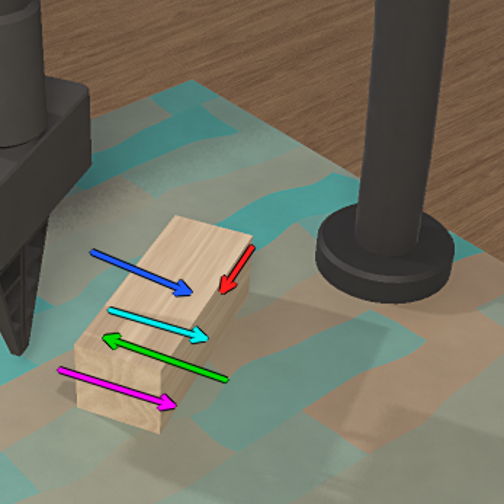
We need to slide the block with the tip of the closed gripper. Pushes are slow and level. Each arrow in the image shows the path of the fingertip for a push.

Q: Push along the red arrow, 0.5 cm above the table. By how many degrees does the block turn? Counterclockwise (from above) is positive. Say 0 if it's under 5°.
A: 0
